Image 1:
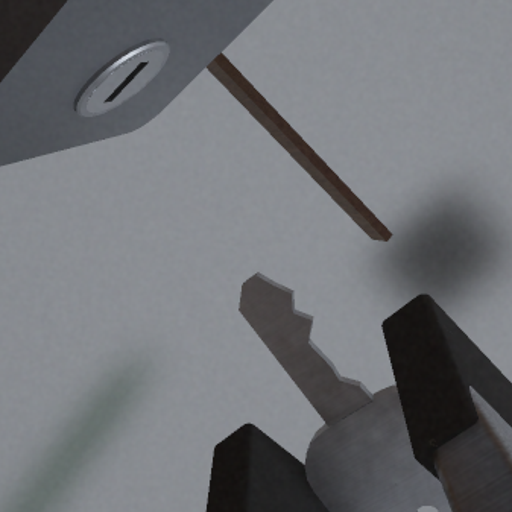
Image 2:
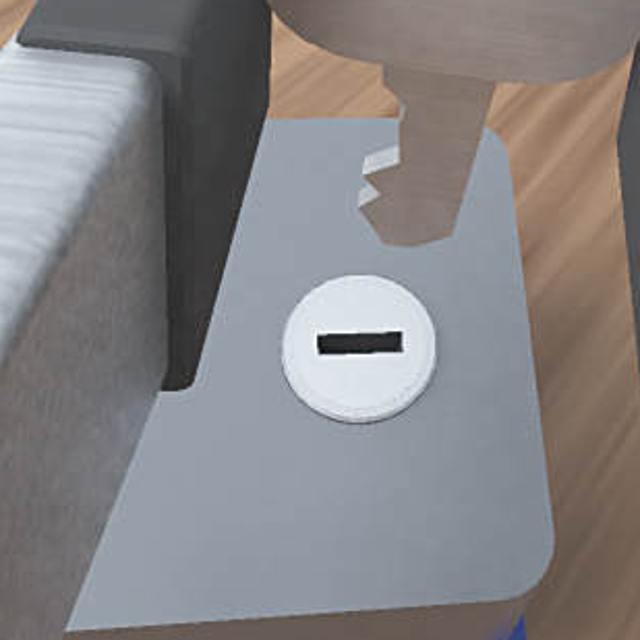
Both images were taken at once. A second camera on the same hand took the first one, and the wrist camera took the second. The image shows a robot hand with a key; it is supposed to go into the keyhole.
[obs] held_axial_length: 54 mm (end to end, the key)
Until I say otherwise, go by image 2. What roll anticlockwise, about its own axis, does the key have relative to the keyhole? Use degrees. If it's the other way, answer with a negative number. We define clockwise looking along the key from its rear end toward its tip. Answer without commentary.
-9
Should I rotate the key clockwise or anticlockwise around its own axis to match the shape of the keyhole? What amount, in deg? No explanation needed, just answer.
9° anticlockwise
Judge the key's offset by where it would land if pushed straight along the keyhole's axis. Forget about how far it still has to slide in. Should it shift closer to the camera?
No
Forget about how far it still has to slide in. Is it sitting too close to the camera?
Yes
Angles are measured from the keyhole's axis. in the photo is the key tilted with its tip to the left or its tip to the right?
left
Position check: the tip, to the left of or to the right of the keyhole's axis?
Right
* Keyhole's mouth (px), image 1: (125, 82)
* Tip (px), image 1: (250, 278)
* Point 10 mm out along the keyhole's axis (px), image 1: (166, 133)
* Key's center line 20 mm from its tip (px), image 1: (325, 377)
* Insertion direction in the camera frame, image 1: [-0.62, -0.78, -0.11]
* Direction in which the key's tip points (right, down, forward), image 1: [-0.59, -0.80, -0.13]
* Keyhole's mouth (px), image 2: (360, 343)
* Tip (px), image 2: (398, 237)
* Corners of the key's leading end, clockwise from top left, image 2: (385, 226), (414, 230), (412, 248), (383, 244)
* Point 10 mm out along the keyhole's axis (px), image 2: (365, 303)
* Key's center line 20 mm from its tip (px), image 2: (428, 111)
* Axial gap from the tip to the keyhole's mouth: 36.2 mm
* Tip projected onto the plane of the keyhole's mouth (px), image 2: (372, 398)
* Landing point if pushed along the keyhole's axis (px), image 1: (97, 90)
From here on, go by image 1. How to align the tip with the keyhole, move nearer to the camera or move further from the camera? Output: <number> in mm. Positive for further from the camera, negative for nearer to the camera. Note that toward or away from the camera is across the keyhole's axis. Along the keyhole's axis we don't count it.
+5.1
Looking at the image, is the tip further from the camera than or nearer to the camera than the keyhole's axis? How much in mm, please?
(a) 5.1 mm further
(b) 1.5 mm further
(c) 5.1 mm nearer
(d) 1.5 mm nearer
c
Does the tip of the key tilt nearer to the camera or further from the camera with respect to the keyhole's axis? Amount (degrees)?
1° nearer
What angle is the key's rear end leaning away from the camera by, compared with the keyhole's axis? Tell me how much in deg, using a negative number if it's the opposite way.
+1
